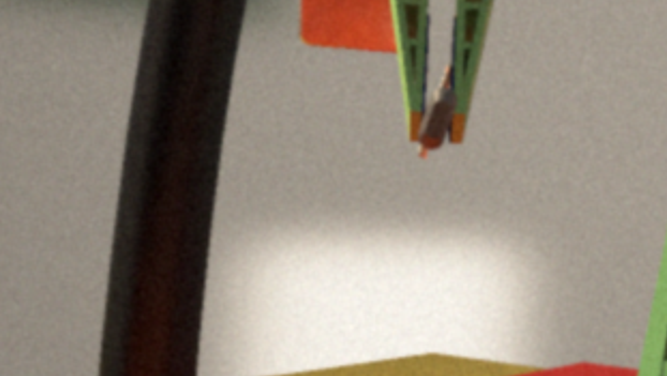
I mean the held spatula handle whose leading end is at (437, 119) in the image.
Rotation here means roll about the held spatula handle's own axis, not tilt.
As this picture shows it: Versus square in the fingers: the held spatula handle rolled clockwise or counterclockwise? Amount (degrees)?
clockwise, 15.6°
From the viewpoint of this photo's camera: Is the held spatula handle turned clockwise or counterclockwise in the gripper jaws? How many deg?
clockwise, 15.6°
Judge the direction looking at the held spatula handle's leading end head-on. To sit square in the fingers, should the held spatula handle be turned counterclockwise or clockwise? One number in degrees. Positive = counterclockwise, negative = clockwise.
+15.6
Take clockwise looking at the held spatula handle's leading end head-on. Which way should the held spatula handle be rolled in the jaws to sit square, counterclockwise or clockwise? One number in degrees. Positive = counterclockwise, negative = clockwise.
+15.6
